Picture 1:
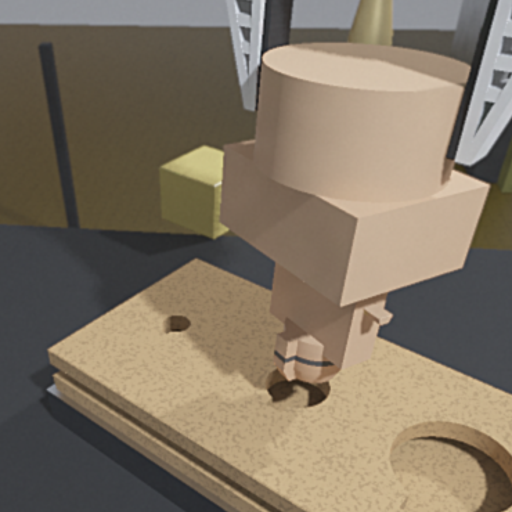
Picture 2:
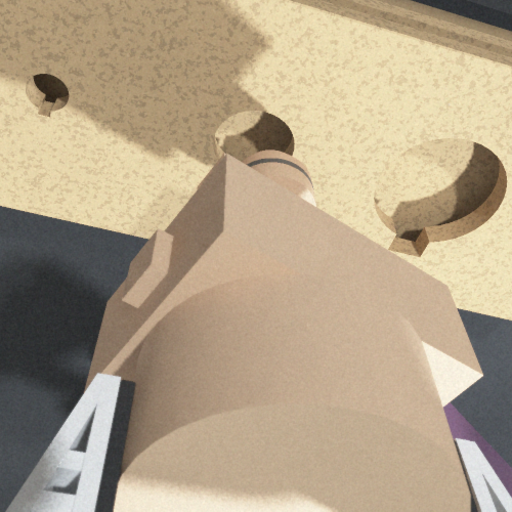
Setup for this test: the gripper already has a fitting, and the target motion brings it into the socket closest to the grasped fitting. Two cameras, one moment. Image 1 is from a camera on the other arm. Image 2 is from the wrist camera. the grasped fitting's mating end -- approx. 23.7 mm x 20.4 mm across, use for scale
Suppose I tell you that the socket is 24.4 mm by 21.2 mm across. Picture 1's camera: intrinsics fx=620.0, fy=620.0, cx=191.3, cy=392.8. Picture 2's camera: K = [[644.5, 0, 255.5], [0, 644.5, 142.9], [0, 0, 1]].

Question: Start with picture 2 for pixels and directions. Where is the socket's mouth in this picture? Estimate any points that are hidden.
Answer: (253, 145)
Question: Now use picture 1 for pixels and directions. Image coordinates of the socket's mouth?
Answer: (297, 385)
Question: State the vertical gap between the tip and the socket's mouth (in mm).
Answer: 11
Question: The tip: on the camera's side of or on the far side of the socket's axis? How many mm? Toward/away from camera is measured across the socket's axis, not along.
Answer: 3 mm to the camera's side
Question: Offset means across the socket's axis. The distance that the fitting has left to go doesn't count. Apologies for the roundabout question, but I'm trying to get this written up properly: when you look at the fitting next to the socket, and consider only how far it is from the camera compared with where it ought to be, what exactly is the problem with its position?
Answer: It's too close to the camera
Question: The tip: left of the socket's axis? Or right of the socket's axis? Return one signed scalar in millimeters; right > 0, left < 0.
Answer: 3
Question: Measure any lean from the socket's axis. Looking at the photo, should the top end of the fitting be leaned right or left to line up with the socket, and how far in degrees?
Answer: Left, 2°
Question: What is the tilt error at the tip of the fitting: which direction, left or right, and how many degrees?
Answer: Left, 2°
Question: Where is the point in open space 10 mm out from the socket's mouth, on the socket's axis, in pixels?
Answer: (300, 361)
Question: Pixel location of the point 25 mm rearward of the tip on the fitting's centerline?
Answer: (324, 297)
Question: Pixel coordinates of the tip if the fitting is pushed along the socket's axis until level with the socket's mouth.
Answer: (307, 392)
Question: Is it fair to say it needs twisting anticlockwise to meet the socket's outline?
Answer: Yes
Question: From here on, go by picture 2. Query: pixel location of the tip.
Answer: (269, 176)
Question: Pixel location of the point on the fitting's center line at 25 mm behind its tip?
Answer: (273, 239)
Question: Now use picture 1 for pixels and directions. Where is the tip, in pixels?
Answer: (311, 367)
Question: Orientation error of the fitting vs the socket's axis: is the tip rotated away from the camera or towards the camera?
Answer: towards
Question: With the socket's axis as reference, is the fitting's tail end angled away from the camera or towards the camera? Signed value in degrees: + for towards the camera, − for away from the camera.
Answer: -4
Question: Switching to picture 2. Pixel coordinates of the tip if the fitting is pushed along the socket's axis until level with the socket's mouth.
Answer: (268, 152)
